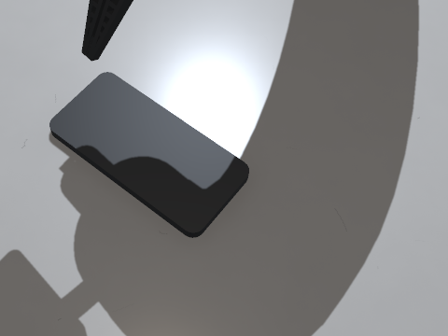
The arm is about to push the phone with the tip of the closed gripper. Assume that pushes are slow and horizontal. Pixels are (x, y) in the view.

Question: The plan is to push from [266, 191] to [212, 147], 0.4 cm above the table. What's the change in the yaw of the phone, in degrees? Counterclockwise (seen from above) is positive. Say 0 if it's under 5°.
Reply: 13
